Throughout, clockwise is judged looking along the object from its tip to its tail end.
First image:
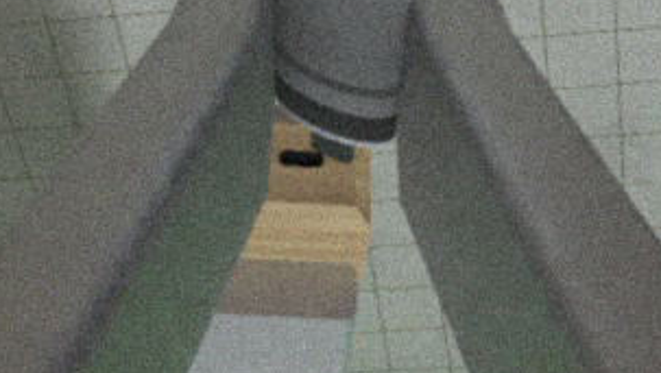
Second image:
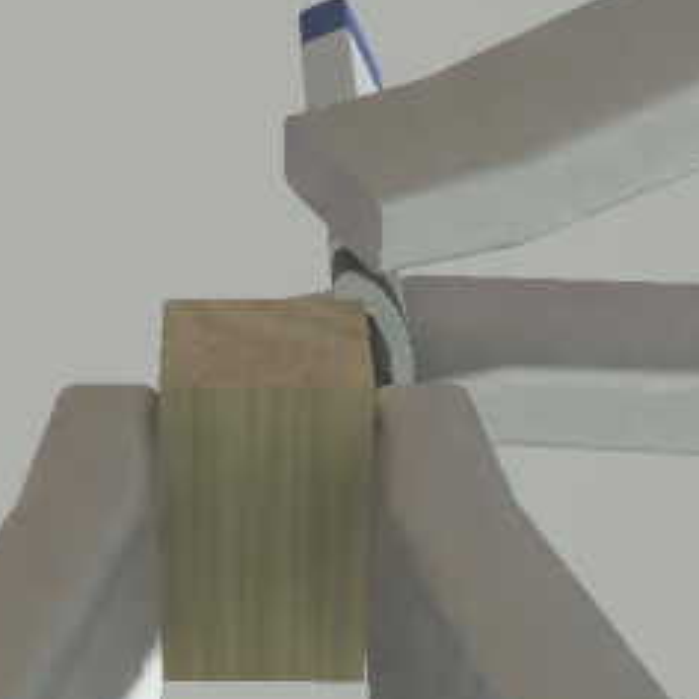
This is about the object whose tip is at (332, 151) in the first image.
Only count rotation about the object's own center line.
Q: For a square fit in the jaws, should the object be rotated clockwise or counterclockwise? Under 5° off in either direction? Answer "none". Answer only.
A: Clockwise
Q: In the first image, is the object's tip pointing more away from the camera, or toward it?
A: Away
